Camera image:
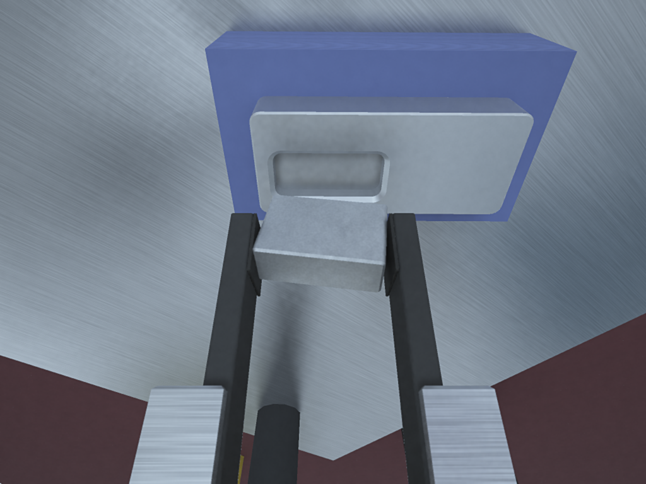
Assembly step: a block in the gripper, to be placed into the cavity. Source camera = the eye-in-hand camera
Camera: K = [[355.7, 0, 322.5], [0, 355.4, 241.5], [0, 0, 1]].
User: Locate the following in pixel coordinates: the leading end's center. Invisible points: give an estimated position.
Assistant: [329, 214]

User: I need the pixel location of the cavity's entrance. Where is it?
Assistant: [328, 178]

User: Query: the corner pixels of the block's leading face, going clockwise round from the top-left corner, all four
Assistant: [275, 195], [385, 204], [381, 233], [278, 223]

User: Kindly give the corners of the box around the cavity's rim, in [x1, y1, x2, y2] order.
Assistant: [271, 155, 386, 199]

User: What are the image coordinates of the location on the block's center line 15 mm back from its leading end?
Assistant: [323, 242]

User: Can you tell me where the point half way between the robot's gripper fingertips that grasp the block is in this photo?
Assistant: [322, 229]

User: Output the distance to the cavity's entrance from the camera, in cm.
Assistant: 15.8 cm

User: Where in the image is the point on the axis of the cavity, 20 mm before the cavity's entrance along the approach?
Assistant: [329, 203]

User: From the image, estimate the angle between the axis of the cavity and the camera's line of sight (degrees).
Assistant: 29

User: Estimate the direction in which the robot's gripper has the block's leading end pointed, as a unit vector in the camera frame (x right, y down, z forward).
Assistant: [0.15, -0.71, 0.69]

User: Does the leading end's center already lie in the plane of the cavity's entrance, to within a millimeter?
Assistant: no

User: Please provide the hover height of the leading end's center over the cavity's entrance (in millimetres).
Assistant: 26

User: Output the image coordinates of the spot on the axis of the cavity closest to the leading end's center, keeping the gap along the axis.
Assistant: [329, 211]

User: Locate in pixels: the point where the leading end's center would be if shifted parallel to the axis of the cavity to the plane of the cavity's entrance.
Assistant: [328, 181]

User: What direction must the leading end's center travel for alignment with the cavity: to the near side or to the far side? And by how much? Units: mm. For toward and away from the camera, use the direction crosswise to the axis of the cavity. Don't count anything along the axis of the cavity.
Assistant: 1 mm to the near side

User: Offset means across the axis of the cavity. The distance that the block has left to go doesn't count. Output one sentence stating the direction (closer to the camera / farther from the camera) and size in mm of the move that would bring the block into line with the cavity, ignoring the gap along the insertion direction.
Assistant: Move it 1 mm closer to the camera.

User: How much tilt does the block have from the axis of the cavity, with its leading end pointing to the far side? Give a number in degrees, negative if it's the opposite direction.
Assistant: -7

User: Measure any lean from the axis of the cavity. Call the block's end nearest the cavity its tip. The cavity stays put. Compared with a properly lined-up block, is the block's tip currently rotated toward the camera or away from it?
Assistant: The tip is rotated 7° toward the camera.

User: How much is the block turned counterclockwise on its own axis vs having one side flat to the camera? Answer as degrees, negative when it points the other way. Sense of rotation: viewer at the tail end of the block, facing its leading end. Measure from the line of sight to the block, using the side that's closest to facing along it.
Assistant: 8

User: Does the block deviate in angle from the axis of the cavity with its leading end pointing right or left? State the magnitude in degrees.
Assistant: 9° right

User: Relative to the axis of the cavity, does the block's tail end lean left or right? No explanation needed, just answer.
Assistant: left

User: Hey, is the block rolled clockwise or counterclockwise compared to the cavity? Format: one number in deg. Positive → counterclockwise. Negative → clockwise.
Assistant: 0
